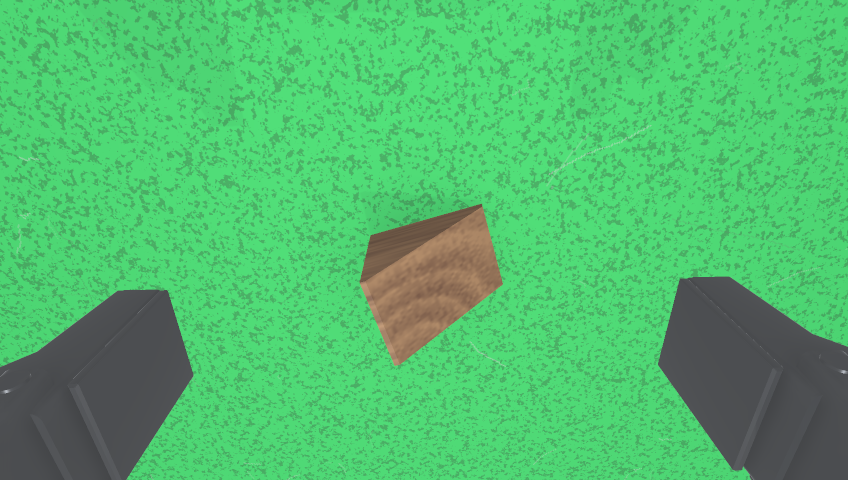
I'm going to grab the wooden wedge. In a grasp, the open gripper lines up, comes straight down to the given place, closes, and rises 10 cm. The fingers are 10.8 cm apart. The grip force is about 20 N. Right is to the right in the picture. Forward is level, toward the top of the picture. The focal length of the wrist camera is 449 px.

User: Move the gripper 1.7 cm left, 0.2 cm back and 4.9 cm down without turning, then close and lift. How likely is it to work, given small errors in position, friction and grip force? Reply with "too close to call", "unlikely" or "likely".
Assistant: unlikely
